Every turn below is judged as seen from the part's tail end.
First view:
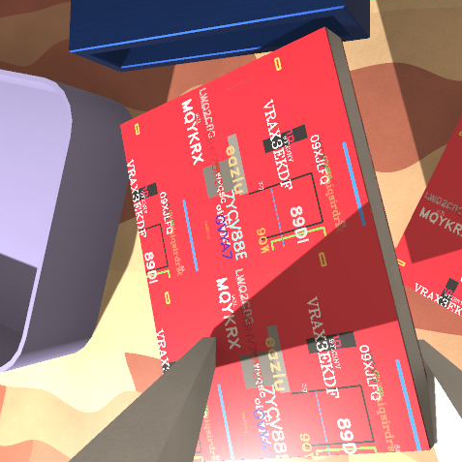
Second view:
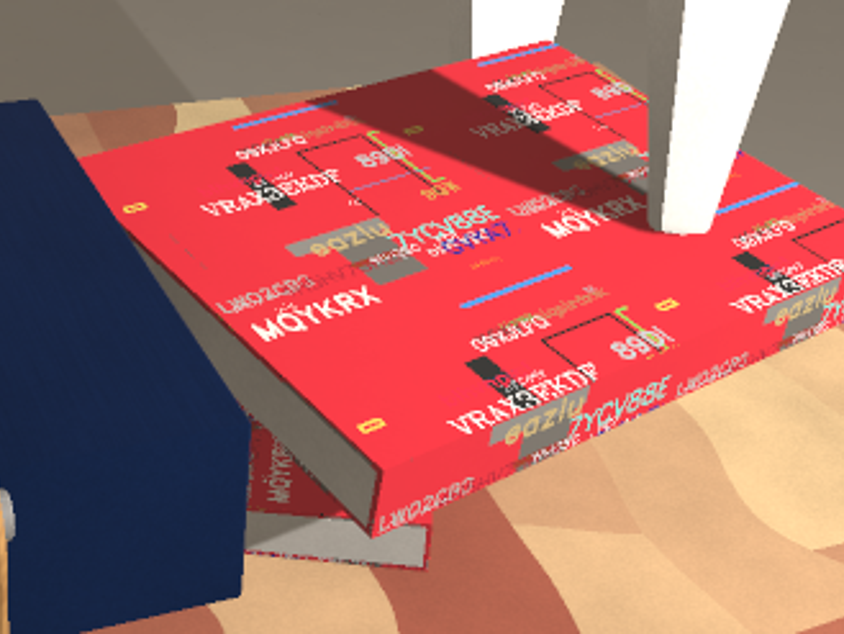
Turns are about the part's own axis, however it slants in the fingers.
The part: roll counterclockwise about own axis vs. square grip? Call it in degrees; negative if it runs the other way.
30.0

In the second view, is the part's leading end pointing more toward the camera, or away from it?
toward

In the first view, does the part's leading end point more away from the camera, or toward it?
away
